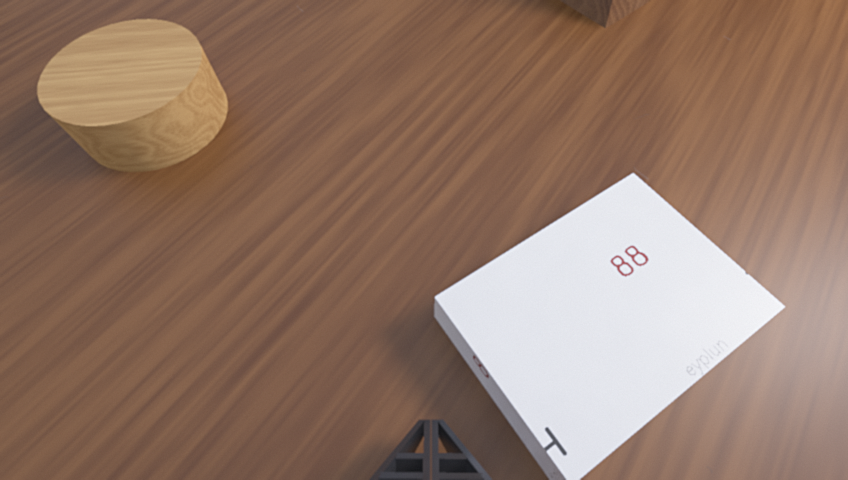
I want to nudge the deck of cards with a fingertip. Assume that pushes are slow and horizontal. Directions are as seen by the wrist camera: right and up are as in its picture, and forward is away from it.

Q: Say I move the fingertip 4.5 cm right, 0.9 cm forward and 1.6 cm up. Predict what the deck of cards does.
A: It slides, and turns counterclockwise by about 10° (seen from above).
